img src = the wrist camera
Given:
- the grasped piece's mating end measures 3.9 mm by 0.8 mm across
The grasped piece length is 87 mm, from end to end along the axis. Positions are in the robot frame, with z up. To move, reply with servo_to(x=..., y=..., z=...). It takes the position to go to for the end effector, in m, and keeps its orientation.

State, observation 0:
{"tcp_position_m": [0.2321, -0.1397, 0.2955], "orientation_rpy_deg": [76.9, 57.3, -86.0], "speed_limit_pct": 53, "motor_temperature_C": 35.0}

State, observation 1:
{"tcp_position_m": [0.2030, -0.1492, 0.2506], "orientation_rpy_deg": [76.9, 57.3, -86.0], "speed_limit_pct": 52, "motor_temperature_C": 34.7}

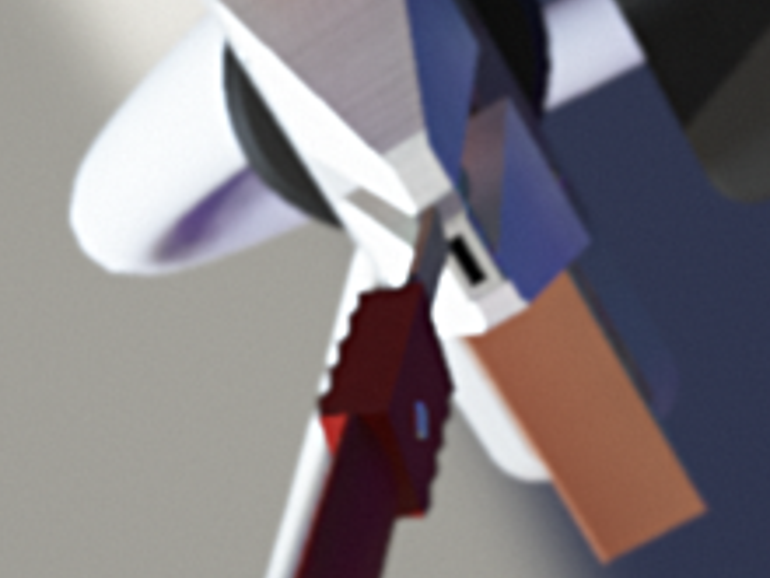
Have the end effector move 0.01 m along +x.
servo_to(x=0.2130, y=-0.1492, z=0.2506)
